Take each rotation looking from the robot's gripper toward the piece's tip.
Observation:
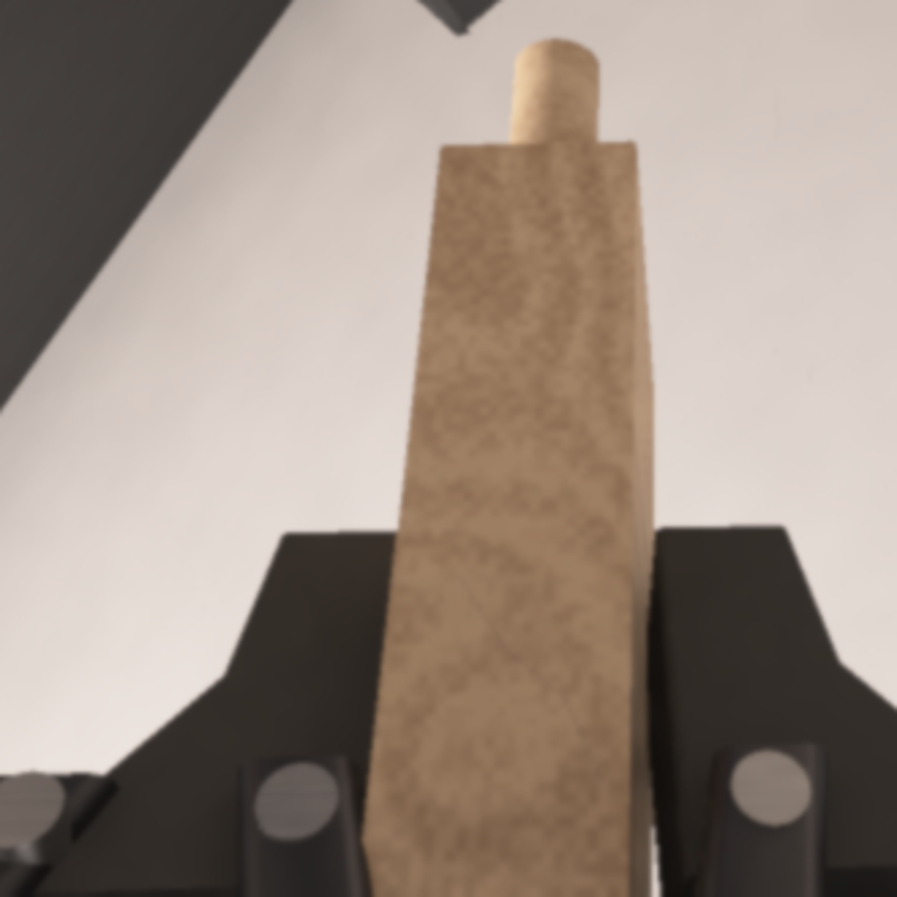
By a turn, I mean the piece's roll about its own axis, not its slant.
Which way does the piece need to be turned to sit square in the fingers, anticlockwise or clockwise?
Clockwise
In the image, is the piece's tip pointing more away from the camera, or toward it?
Away
